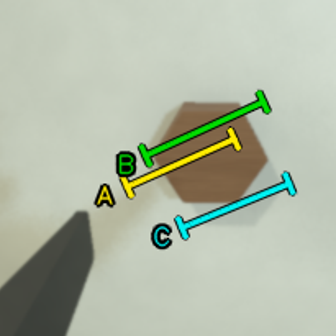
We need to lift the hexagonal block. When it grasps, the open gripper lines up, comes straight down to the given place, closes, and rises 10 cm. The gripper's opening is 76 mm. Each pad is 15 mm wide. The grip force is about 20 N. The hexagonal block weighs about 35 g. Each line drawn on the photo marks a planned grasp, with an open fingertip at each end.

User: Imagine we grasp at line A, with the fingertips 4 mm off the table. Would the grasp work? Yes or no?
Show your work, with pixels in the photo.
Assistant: Open fingertips: (127, 186) and (234, 139)
Way in: a finger hits the hexagonal block at (243, 155).
Answer: No
